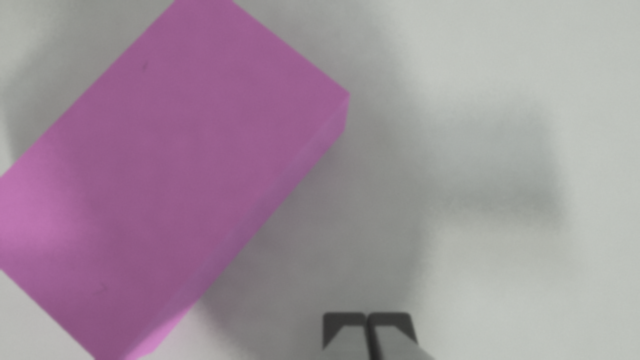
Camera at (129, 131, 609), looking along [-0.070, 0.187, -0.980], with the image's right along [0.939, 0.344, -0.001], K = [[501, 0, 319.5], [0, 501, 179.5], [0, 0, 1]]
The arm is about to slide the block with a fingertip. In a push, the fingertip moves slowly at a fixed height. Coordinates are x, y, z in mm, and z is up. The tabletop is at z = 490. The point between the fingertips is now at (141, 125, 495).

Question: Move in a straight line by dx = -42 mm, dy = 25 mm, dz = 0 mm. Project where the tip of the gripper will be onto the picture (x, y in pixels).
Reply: (231, 158)

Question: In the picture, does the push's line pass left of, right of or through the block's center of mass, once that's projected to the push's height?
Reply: Right of it

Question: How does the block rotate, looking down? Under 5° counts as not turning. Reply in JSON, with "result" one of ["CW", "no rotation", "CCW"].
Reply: {"result": "CCW"}
